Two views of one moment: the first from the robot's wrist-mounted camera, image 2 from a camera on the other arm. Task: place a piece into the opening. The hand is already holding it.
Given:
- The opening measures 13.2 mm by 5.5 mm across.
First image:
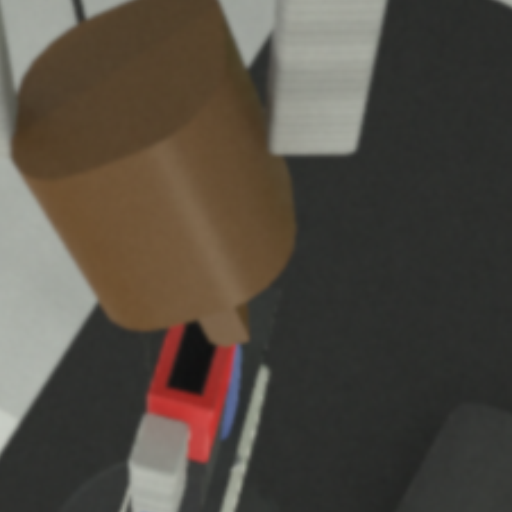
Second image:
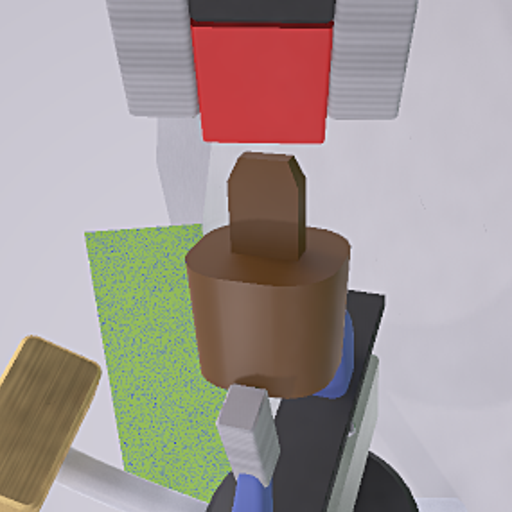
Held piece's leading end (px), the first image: (236, 320)
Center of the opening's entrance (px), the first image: (195, 355)
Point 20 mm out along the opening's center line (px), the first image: (201, 277)
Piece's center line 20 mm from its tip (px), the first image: (185, 220)
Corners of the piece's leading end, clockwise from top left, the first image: (223, 301), (246, 295), (249, 340), (225, 347)
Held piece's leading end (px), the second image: (266, 156)
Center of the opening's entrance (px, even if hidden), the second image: (264, 121)
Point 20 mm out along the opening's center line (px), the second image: (265, 215)
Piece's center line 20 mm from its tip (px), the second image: (269, 264)
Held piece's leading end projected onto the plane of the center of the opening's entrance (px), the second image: (265, 95)
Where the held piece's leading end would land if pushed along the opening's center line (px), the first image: (229, 363)

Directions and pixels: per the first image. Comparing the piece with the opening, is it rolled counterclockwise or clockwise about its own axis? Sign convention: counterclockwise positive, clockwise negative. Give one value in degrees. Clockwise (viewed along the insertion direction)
17

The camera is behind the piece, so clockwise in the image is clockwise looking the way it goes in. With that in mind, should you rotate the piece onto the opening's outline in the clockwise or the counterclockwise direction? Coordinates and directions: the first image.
Rotate it in the clockwise direction.

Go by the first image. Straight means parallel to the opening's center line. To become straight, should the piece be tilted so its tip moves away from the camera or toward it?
It should be tilted so its tip moves away from the camera.

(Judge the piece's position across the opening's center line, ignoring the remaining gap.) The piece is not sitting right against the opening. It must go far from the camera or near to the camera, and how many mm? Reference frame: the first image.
Far from the camera, by 0.9 mm.

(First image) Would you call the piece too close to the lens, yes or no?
Yes

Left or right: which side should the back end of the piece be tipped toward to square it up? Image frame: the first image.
Right

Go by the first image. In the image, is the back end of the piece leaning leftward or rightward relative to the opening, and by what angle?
Leftward, 24°

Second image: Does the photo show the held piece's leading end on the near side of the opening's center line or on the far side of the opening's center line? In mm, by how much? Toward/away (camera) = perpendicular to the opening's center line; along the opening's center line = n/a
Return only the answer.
5.7 mm to the far side

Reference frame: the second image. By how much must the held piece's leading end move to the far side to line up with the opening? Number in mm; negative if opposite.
-5.7
